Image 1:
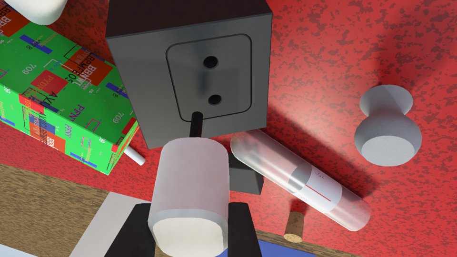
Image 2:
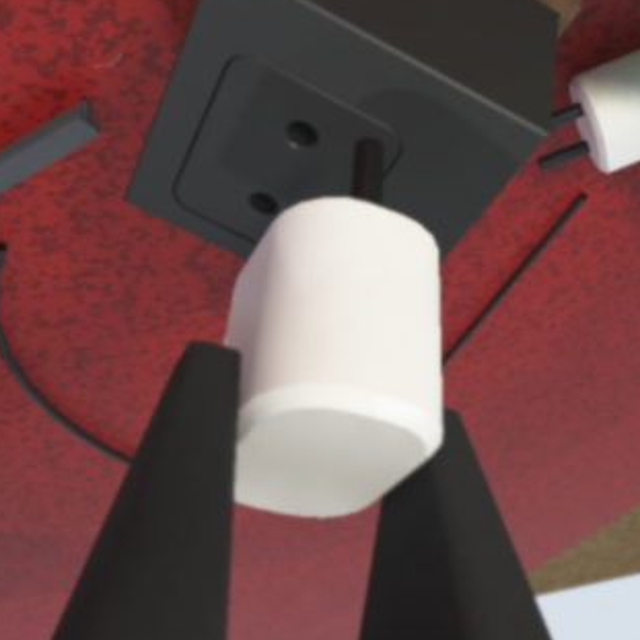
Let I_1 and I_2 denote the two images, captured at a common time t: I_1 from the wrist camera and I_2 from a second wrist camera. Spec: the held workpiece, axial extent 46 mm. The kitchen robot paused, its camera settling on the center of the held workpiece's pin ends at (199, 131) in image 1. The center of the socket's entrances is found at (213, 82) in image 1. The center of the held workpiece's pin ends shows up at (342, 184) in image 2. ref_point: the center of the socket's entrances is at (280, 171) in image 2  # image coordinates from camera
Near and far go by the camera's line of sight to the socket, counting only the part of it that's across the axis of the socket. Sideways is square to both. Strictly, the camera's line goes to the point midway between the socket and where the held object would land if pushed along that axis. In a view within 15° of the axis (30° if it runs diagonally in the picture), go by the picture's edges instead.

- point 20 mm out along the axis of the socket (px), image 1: (222, 117)
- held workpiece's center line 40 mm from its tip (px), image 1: (191, 223)
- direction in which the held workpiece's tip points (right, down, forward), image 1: [0.00, -0.72, 0.69]
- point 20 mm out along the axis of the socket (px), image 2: (243, 250)
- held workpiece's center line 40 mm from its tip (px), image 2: (320, 423)
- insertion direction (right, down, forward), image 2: [0.17, -0.63, 0.76]
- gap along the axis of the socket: 11.6 mm
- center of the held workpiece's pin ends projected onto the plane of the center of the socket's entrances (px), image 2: (359, 140)
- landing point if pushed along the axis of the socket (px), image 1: (196, 112)
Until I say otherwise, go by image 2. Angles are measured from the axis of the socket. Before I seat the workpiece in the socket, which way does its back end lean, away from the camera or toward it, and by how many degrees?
Away from the camera, by 2 degrees.
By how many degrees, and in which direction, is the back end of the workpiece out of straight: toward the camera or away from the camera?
2°, away from the camera
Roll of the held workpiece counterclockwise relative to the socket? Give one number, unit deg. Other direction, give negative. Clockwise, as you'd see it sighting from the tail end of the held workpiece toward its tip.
-2
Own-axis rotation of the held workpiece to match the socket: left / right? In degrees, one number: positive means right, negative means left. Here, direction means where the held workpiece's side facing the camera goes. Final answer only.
-2
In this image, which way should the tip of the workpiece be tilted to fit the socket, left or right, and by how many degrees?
Right, 11 degrees
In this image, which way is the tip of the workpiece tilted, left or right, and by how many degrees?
Left, 11 degrees
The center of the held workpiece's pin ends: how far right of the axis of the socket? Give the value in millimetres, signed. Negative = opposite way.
10.0
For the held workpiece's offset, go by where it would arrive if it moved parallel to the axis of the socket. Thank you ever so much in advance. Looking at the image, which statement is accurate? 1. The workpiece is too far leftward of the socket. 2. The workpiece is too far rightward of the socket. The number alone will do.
2
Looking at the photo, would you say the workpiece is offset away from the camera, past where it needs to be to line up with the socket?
No
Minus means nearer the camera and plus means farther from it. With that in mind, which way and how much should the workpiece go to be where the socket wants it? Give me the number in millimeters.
+13.6 mm
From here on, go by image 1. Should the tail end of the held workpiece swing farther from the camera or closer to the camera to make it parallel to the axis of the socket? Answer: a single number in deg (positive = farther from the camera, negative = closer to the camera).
2
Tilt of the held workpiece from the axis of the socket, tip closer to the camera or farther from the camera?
farther
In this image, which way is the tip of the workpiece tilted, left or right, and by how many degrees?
Right, 12 degrees
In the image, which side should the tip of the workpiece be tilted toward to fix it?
Left
